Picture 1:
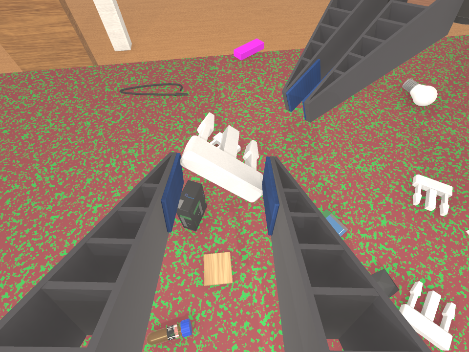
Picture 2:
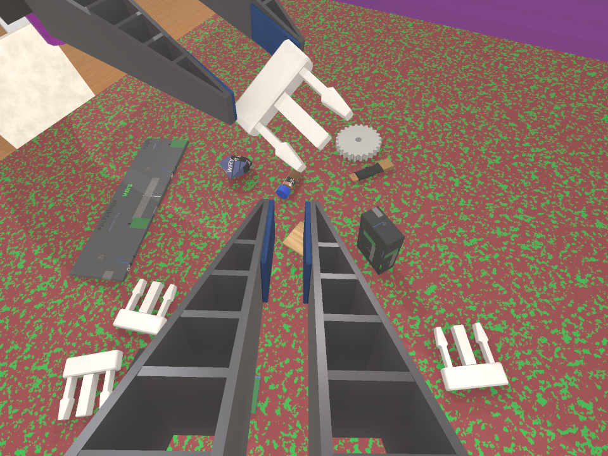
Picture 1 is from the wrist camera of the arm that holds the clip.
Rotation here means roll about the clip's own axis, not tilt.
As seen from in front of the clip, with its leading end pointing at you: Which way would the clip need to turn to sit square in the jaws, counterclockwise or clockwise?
clockwise
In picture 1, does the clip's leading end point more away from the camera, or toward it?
away
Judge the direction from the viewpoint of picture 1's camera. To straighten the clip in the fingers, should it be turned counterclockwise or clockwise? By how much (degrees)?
31 degrees counterclockwise
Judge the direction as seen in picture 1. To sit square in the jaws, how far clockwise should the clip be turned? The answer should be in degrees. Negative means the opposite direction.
-31
